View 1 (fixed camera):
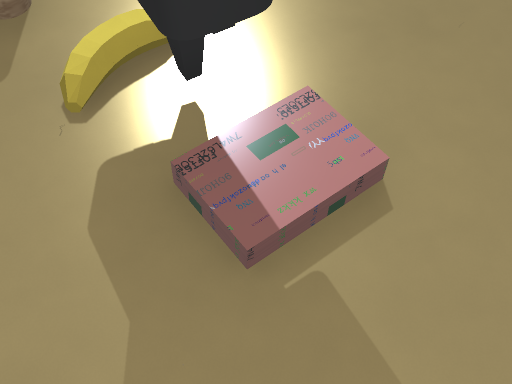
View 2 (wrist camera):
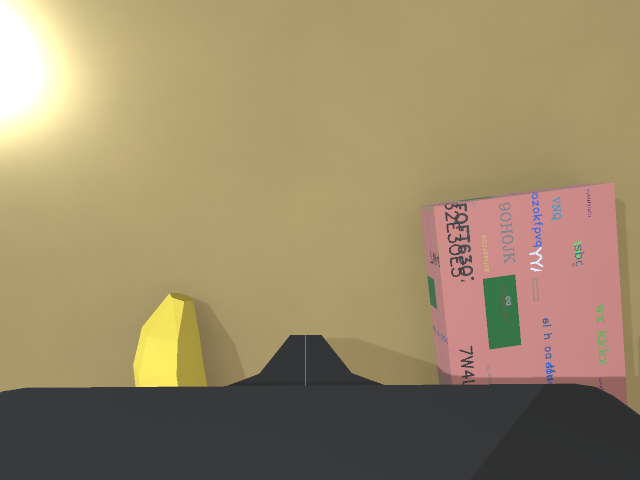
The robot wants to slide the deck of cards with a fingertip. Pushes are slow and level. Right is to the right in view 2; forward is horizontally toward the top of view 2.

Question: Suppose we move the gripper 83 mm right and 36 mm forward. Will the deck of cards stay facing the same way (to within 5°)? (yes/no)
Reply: no

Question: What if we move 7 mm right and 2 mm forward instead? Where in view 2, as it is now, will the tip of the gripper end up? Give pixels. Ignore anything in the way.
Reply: (325, 339)
